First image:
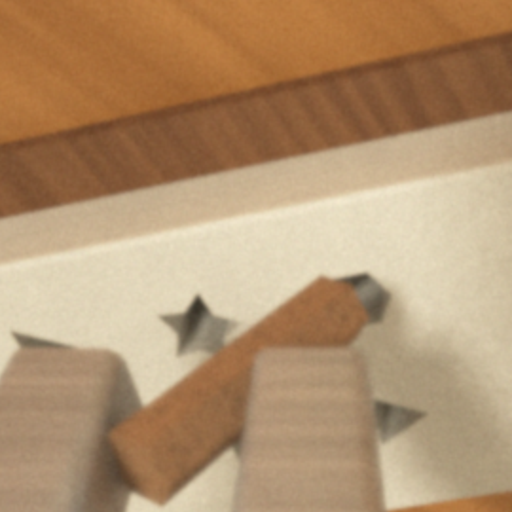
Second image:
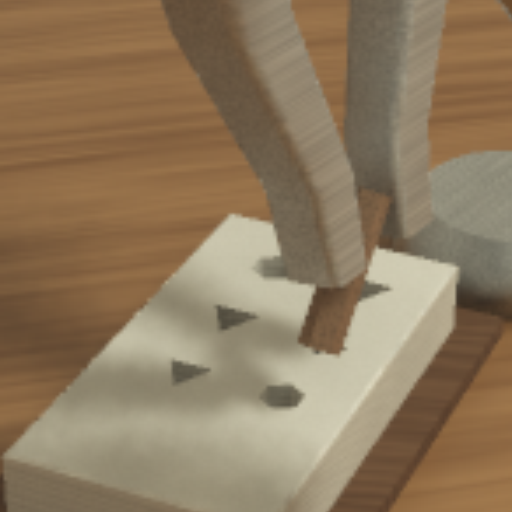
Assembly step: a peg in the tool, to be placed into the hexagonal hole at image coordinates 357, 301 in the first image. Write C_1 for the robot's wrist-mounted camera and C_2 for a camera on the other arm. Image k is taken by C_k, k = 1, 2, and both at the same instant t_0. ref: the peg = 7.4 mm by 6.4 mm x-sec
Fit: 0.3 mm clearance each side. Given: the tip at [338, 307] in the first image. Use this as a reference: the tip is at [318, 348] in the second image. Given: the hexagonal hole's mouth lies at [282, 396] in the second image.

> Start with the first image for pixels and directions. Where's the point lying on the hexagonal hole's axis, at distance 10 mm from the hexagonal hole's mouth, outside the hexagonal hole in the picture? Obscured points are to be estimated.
[353, 351]
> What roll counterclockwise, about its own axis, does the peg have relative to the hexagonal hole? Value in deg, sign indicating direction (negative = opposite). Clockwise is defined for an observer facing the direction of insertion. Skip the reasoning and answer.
-12
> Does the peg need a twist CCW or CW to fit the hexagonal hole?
It needs a 12° twist CCW.
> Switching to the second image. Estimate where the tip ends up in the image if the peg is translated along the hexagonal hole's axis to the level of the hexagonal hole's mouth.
[316, 406]
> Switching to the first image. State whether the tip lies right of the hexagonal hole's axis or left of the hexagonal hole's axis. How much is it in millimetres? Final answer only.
left, 2.0 mm
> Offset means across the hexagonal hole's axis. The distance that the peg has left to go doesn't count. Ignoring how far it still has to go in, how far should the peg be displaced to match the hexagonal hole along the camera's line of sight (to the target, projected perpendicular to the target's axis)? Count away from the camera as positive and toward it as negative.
+6.2 mm
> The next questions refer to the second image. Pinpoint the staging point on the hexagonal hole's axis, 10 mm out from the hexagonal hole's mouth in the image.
[282, 347]
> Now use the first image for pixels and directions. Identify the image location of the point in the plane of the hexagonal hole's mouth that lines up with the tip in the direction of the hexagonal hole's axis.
[344, 251]
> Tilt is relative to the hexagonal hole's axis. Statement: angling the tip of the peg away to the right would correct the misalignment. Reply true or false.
false
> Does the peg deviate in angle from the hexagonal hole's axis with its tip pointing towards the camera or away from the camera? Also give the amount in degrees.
towards, 6 deg
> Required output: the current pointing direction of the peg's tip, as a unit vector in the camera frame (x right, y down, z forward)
[0.52, -0.55, 0.65]
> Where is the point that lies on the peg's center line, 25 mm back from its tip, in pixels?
[158, 452]
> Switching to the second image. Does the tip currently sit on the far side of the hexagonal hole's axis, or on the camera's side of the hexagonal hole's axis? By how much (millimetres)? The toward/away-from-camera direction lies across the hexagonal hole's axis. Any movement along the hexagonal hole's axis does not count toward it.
camera's side, 2.7 mm
